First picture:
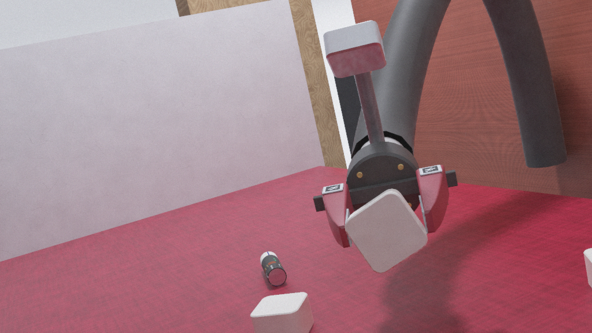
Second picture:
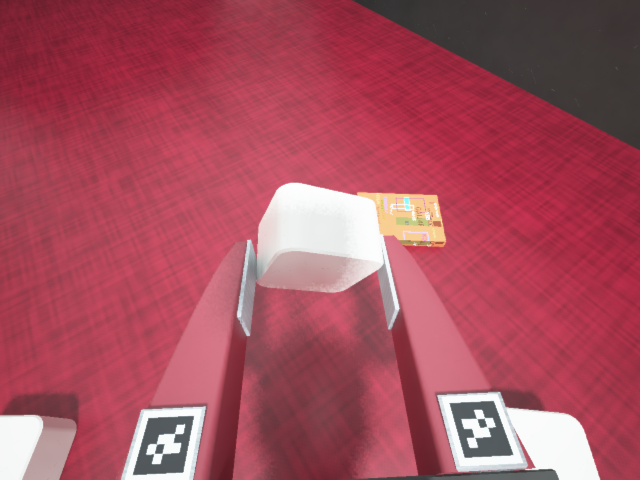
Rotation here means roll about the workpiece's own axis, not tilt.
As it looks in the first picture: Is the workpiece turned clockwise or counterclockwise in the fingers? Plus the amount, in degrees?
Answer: 24° counterclockwise
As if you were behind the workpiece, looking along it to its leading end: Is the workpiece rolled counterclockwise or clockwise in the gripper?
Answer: Clockwise
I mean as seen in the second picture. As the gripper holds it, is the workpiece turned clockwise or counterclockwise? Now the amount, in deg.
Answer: 24° clockwise
